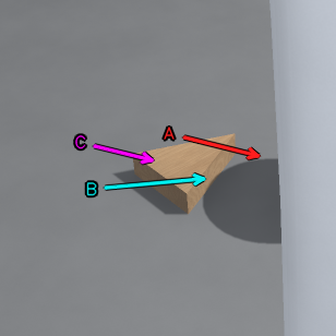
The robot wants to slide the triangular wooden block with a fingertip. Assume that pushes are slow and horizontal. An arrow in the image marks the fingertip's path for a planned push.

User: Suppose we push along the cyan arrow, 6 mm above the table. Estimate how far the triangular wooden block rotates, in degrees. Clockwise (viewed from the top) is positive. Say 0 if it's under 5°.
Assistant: -23
